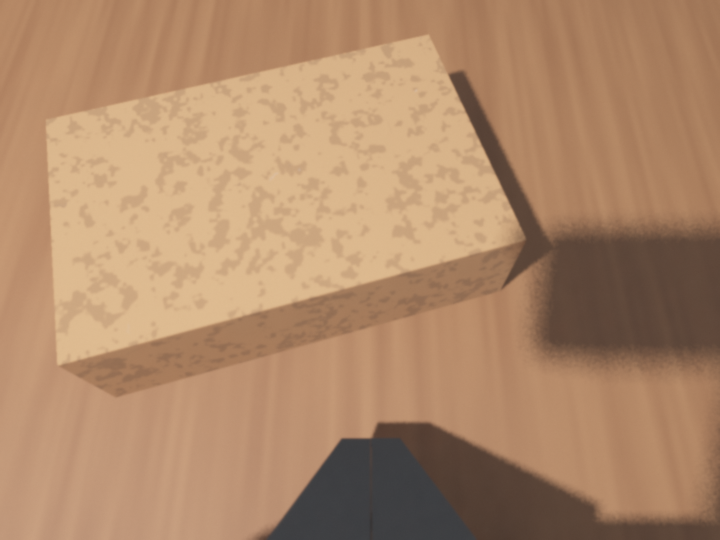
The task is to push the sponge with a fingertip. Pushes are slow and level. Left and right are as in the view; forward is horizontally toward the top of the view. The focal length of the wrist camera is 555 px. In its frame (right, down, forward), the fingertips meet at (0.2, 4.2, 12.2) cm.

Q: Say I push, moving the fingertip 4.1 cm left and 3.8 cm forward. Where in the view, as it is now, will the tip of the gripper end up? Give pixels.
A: (204, 302)

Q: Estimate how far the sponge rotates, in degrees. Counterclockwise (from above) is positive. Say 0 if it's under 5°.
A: -19

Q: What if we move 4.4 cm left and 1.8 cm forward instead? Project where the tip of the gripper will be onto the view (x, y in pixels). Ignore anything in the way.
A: (183, 383)

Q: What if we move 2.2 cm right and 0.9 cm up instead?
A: (477, 457)
